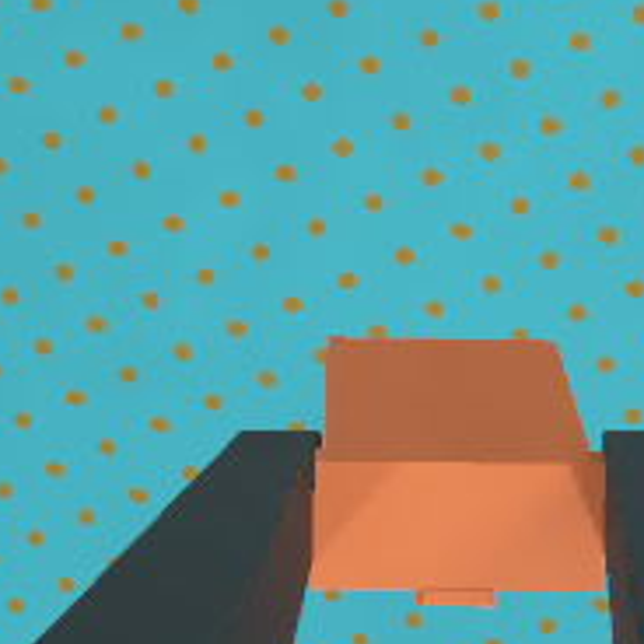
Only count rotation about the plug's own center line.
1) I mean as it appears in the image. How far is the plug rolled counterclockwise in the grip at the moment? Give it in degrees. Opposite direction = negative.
-2.9

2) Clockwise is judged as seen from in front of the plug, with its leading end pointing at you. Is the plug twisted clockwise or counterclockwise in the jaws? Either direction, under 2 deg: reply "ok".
Counterclockwise

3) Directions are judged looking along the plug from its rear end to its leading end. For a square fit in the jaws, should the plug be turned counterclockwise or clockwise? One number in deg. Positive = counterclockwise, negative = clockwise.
2.9

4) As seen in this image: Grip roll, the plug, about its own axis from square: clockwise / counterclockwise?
Clockwise
